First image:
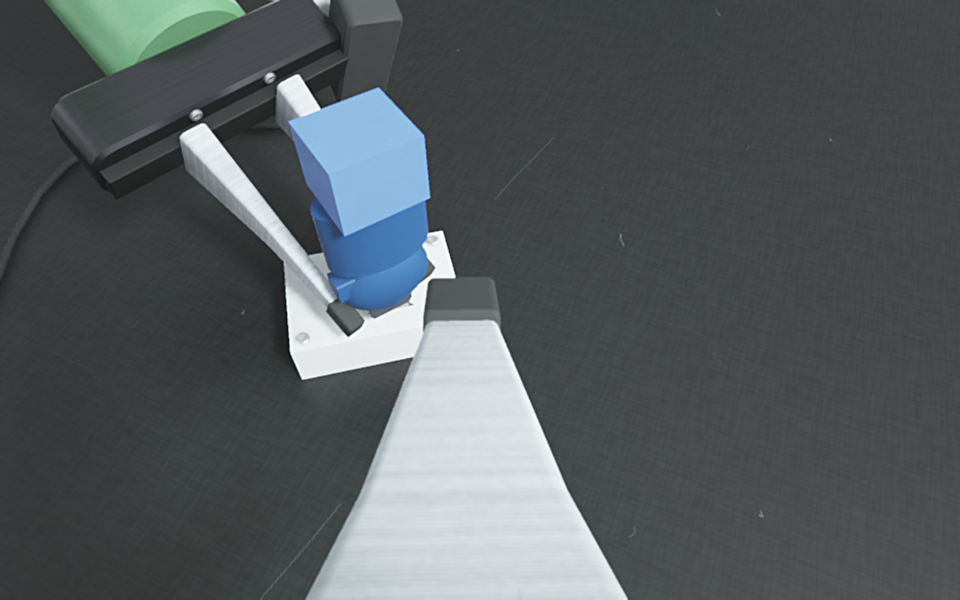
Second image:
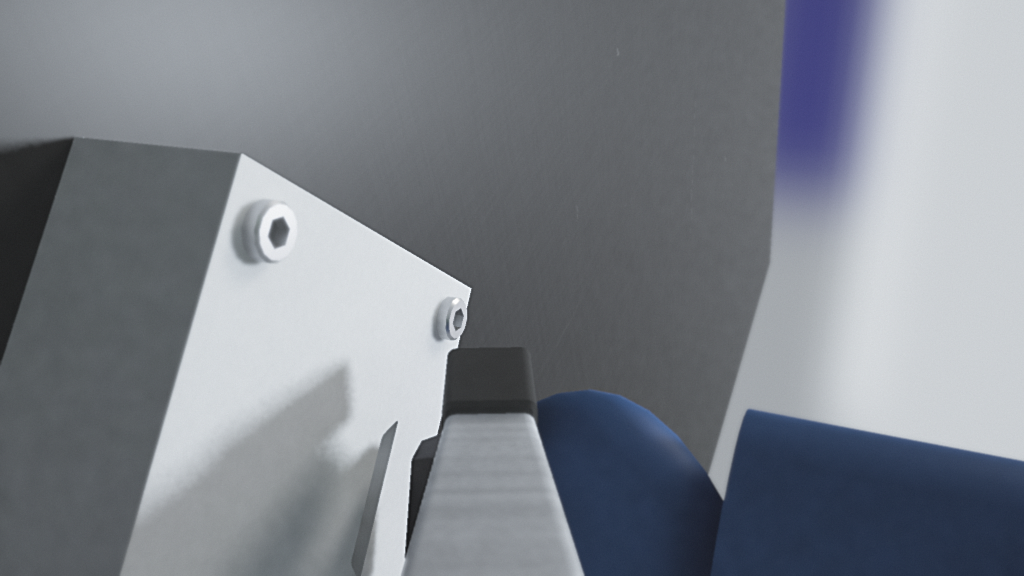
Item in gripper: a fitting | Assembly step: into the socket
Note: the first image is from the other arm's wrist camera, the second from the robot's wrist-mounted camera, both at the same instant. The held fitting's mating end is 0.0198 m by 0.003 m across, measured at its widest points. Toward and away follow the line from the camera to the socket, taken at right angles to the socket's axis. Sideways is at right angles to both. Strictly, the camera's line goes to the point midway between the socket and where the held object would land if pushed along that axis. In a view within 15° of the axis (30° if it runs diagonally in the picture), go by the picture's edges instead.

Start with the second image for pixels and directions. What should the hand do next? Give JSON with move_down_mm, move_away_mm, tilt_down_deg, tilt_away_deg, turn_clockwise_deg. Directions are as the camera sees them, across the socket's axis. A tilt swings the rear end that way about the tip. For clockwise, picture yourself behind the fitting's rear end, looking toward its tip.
{"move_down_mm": 0.5, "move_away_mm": -3.7, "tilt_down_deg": 0, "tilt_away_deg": 0, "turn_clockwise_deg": 20}
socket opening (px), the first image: (390, 306)
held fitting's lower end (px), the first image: (390, 308)
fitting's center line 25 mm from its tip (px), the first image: (383, 270)
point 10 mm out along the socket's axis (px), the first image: (387, 292)
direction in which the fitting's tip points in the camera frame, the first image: [0.01, 0.61, 0.79]
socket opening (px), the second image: (373, 498)
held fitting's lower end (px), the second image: (413, 505)
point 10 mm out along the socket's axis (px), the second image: (443, 518)
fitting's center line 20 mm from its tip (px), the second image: (559, 546)
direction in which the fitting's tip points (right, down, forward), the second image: [-0.91, -0.14, 0.39]
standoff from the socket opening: 3.8 mm
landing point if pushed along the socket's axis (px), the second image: (387, 498)
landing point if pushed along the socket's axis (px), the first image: (391, 313)
